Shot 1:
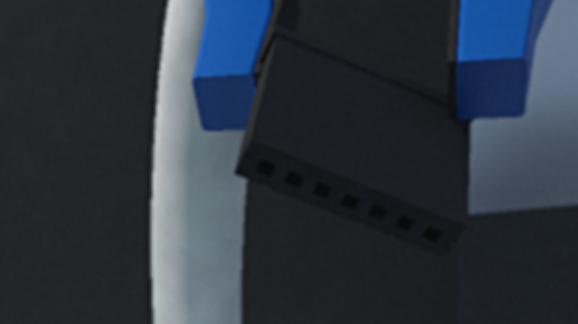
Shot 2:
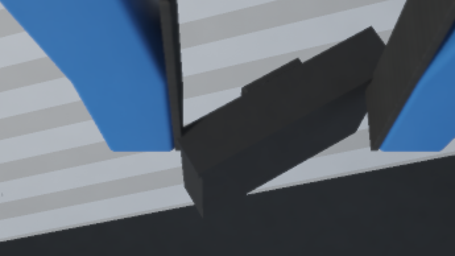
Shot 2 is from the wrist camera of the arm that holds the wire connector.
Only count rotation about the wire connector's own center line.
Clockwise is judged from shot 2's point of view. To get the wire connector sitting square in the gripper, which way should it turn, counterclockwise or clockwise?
Clockwise
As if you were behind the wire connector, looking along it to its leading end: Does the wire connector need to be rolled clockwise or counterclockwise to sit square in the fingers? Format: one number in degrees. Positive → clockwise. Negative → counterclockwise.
+30.1
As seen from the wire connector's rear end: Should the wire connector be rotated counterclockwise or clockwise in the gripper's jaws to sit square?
Clockwise
